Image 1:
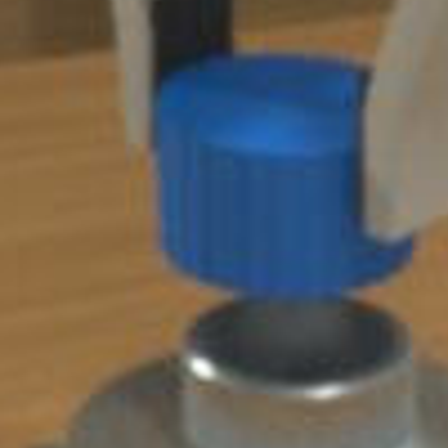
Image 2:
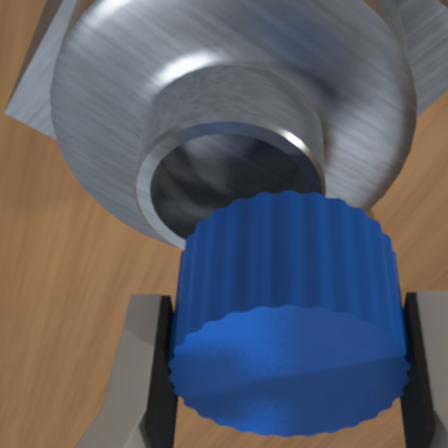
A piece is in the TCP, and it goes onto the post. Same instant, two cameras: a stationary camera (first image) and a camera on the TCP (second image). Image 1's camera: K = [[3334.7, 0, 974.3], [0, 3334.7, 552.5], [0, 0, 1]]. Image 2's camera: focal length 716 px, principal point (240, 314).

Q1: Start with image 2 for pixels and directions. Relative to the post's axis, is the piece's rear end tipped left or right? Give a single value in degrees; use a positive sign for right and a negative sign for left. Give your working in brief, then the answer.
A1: Leading end at (287, 270)
20 mm back along its center line: (287, 347)
If it were straight, that would be at (287, 347)
The difference has a component of 0.0 px right
At about 5.09 px/mm, that's 0.0 / 5.09 = 0.0 mm
Its rear end leans asin(0.0 / 20) = 0° that way
Answer: 0
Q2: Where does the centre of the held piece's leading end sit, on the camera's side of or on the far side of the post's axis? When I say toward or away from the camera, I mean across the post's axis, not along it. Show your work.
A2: Image 2: leading end at (287, 270), post at (229, 197)
Image 1: leading end at (287, 243), post at (299, 338)
Let g be the gap along the axis, d the offset away from image 2's camera, and s the offset to the right in image 2
s ≈ 12.7 mm
In image 2 it looks 14.5 mm out along the axis: 0.68 g + 0.73 d - 0.04 s = 14.5
In image 1 it looks -2.1 mm across the axis (right is positive): 0.69 d - 0.72 s = -2.1
Solving: g = 11.1 mm, d = 10.2 mm
Answer: far side
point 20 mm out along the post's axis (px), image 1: (299, 237)
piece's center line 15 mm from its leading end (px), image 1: (287, 167)
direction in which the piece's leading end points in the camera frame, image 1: [-0.10, 0.86, 0.50]
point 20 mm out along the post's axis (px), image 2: (224, 268)
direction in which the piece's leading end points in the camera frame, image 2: [0.03, -0.79, 0.61]
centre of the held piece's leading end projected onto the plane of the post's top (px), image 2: (286, 233)
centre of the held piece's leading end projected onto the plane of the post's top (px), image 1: (287, 297)
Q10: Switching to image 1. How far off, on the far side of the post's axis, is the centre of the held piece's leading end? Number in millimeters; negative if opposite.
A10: 16.2
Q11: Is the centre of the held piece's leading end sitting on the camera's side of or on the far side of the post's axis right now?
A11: far side
